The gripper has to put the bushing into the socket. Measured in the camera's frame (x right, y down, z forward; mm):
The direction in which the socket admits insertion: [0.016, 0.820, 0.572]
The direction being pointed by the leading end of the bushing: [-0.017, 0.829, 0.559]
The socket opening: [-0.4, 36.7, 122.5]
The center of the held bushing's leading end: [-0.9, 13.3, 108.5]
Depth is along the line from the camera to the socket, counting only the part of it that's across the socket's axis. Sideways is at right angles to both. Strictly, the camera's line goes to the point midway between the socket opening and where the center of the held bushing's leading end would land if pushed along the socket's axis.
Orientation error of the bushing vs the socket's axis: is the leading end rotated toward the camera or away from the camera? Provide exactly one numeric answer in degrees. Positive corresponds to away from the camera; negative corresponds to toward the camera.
-0.8
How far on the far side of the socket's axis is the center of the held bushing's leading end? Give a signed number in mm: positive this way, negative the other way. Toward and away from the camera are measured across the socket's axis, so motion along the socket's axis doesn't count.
1.9
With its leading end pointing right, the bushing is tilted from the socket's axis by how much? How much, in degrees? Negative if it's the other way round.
-1.9
